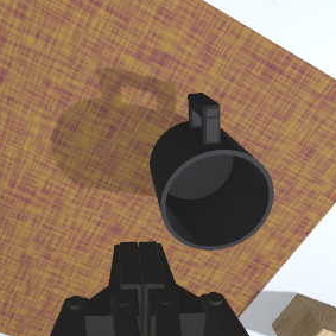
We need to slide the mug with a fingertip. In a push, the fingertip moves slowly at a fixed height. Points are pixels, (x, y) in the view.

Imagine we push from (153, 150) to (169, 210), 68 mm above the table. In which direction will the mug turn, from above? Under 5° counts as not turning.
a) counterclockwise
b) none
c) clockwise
a
